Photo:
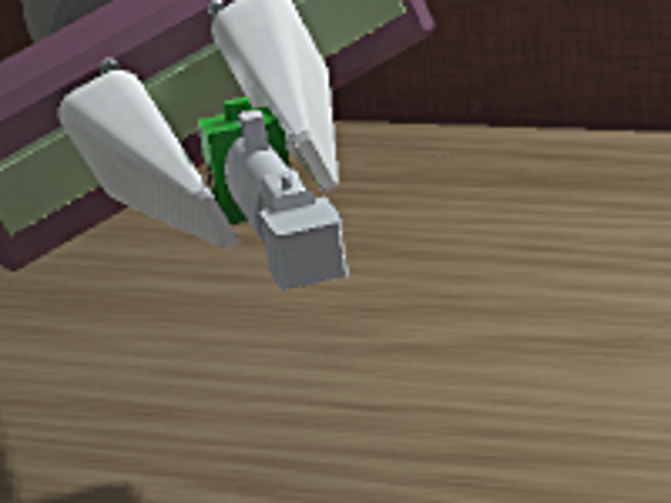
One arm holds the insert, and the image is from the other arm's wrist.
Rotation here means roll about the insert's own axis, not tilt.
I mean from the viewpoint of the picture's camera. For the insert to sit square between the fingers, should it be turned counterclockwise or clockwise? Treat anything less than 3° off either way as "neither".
Counterclockwise
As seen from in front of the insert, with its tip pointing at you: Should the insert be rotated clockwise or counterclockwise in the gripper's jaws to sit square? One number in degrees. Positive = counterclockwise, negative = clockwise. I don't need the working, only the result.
+19
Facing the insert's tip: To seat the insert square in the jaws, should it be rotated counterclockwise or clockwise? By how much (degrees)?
Counterclockwise, 19°
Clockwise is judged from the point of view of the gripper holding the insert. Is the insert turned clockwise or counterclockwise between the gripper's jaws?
Counterclockwise
